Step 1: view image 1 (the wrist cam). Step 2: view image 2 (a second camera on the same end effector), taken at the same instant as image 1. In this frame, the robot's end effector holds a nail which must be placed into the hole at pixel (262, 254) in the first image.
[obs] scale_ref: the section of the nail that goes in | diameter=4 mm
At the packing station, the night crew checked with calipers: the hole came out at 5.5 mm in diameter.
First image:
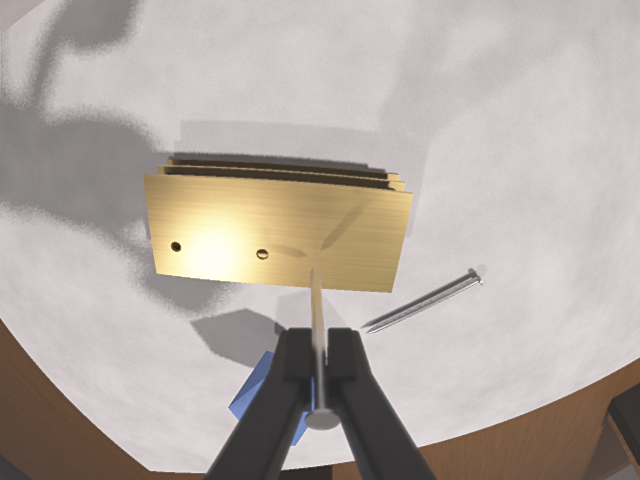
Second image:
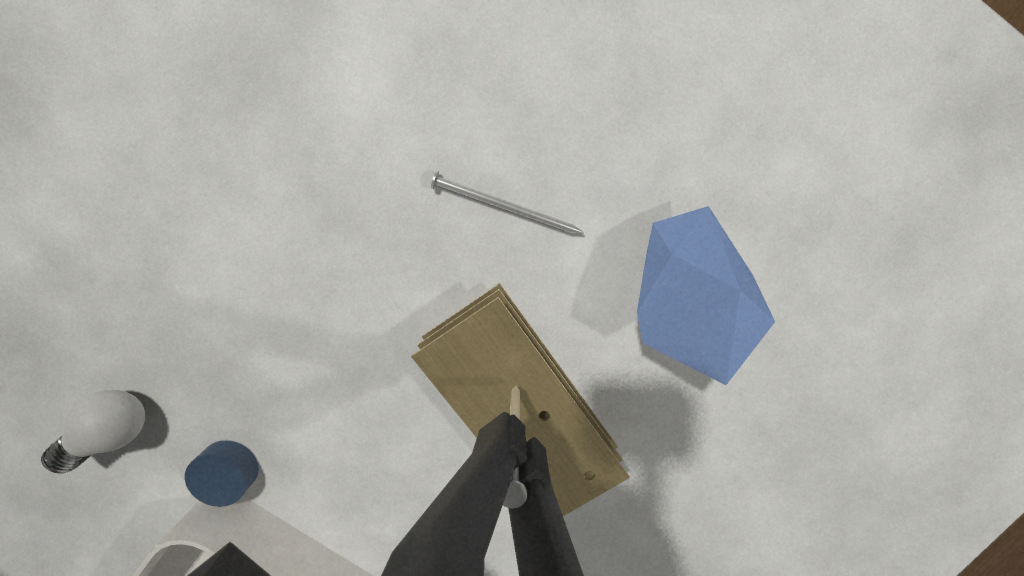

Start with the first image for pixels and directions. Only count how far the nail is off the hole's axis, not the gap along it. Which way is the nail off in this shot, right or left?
It's off to the right.
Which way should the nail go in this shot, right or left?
It should go left.
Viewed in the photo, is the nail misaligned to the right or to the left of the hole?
Right
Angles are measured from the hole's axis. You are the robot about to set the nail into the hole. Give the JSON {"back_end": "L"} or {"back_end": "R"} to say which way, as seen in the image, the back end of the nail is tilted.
{"back_end": "R"}
